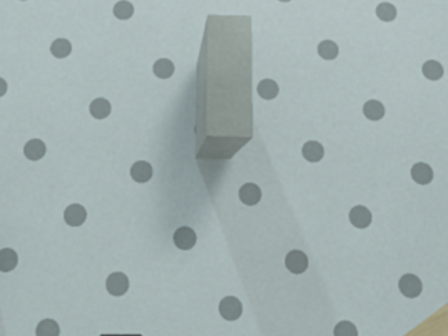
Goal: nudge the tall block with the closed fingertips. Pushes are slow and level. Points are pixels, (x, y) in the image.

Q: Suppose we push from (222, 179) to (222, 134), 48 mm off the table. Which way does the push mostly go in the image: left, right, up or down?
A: up

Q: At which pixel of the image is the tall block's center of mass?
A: (220, 95)

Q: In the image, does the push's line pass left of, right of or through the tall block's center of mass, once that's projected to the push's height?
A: Through it

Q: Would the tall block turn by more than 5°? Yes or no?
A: No
